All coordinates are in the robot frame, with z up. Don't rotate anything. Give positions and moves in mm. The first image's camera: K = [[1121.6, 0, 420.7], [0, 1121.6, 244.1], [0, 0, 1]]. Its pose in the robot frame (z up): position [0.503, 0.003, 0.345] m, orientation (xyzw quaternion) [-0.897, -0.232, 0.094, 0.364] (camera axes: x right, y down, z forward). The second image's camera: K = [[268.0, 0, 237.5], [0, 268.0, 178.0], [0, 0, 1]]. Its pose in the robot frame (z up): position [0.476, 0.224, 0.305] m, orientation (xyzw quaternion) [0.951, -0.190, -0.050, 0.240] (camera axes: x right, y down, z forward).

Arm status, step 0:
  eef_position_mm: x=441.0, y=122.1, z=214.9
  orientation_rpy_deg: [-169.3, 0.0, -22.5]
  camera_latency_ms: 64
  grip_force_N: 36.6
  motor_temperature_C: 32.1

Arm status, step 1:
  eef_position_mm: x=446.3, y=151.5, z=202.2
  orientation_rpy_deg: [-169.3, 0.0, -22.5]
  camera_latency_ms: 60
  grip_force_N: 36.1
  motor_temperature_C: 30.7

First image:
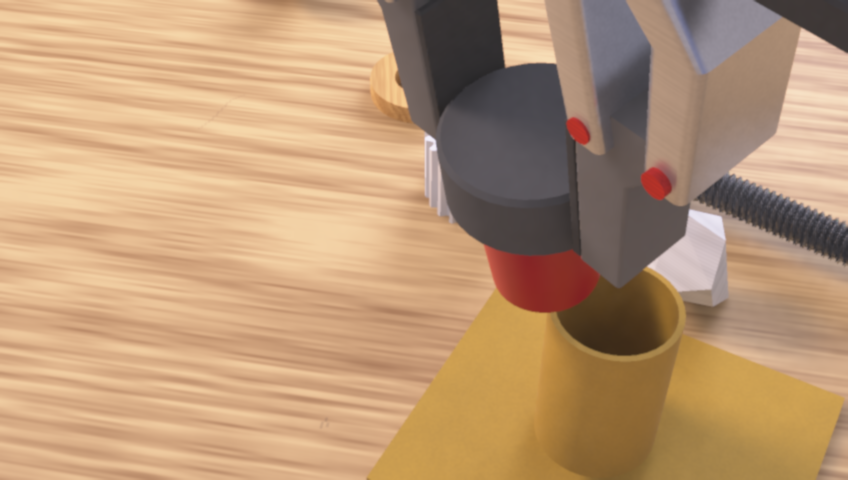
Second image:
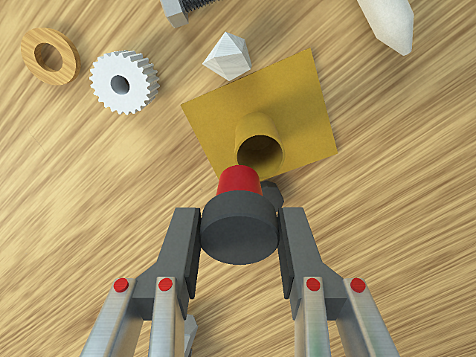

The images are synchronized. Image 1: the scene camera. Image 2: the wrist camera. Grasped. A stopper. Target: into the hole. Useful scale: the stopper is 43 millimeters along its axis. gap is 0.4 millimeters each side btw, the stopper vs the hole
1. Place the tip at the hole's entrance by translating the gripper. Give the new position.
x=461.3, y=156.9, z=192.5
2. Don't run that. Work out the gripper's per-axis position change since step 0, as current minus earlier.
x=5.3, y=29.4, z=-12.7
